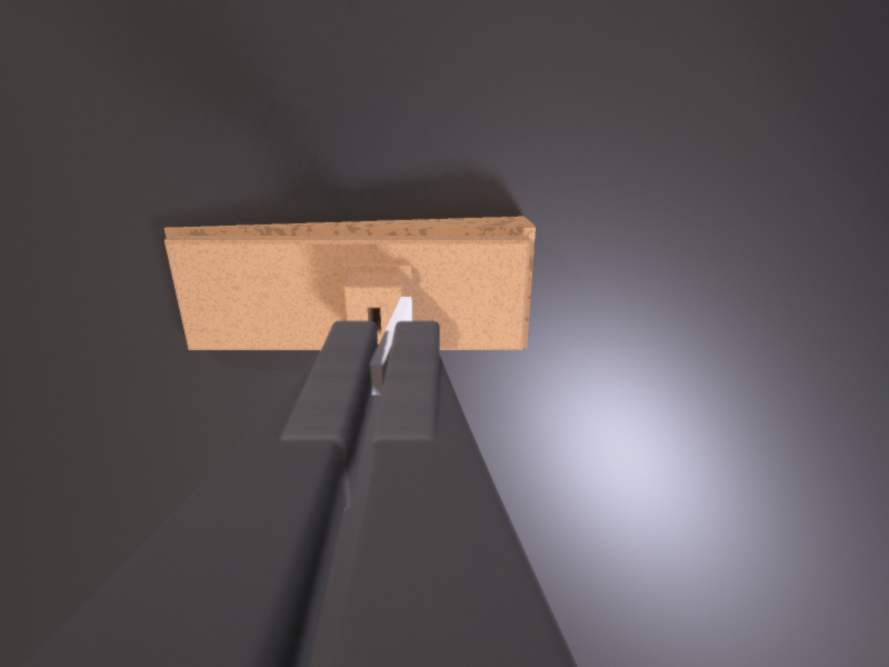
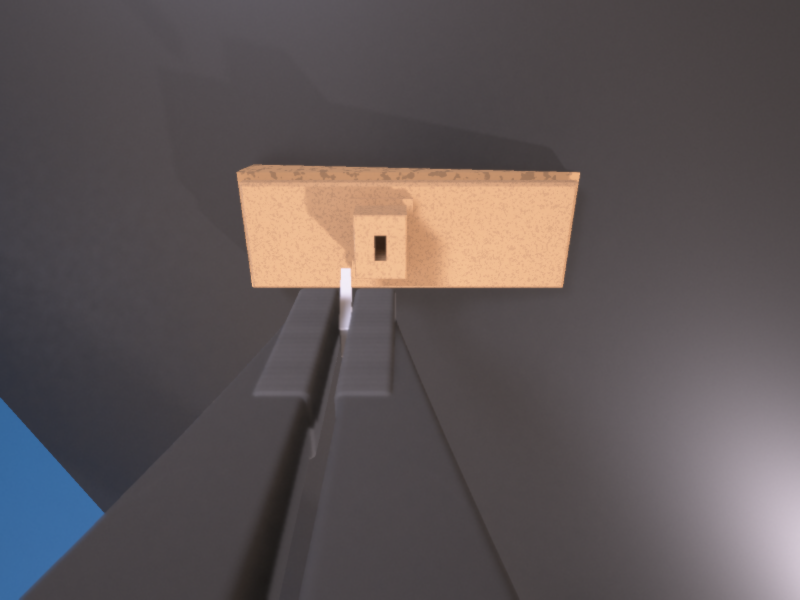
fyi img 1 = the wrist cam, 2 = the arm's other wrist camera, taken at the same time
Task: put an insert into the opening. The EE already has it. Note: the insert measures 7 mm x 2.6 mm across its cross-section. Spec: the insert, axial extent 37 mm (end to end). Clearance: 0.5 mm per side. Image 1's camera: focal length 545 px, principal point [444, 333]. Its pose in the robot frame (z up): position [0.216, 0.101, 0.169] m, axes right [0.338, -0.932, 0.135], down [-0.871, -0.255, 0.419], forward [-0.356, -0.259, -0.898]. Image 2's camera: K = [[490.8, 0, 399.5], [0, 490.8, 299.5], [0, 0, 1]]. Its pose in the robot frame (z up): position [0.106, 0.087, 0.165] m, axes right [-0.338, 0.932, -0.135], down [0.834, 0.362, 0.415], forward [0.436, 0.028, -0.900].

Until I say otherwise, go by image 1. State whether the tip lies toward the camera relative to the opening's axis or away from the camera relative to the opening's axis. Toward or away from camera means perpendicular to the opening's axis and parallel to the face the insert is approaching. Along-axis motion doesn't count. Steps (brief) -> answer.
Image 1: tip at [406, 309], opening at [374, 320]
Image 2: tip at [346, 279], opening at [380, 248]
Let g be the gap along the axis, d the offset away from image 1's camera, and s the offset to the right in image 1
s ≈ 7.7 mm
In image 1 it looks -5.2 mm out along the axis: 0.42 g + 0.91 d - 0.05 s = -5.2
In image 2 it looks 10.0 mm out along the axis: 0.32 g - 0.94 d - 0.12 s = 10.0
Solving: g = 7.9 mm, d = -8.9 mm
=> toward
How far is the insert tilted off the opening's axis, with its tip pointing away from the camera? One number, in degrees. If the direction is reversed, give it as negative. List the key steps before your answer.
Tip at [406, 309]
30 mm back along its center line: [383, 363]
If it were straight, that would be at [397, 364]
The difference has a component of 3.2 px away from the camera
At about 4.2 px/mm, that's 3.2 / 4.2 = 0.8 mm
Its tail end leans asin(0.8 / 30) = 2° that way, so its tip points toward the camera
=> -2
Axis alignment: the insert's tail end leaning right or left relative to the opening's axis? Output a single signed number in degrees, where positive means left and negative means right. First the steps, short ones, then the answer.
Tip at [406, 309]
30 mm back along its center line: [383, 363]
If it were straight, that would be at [397, 364]
The difference has a component of 13.6 px left
At about 4.79 px/mm, that's 13.6 / 4.79 = 2.8 mm
Its tail end leans asin(2.8 / 30) = 5° that way, so its tip points right
=> 5
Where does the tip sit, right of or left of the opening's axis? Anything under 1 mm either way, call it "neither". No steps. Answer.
right
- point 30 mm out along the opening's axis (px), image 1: [359, 373]
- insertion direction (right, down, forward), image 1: [0.00, -0.42, 0.91]
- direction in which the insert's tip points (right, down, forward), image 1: [0.10, -0.42, 0.90]
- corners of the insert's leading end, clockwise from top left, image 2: [341, 268], [350, 267], [351, 290], [342, 290]
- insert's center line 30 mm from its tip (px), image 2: [346, 328]
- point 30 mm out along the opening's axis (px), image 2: [375, 288]
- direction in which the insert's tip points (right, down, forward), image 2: [-0.10, -0.42, 0.90]
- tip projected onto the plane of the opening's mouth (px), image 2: [348, 269]
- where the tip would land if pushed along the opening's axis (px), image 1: [408, 298]
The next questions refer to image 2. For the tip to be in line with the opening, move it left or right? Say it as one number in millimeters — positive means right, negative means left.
8.0
